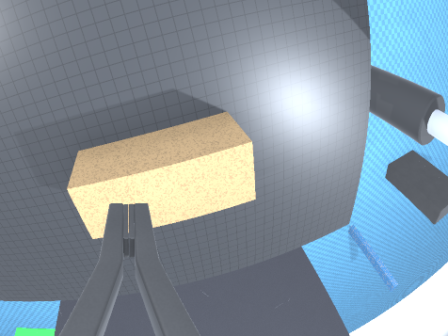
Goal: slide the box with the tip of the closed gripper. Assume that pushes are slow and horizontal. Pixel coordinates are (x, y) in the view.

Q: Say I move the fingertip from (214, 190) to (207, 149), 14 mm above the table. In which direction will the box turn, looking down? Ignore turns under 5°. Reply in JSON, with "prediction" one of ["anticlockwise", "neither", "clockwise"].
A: {"prediction": "anticlockwise"}
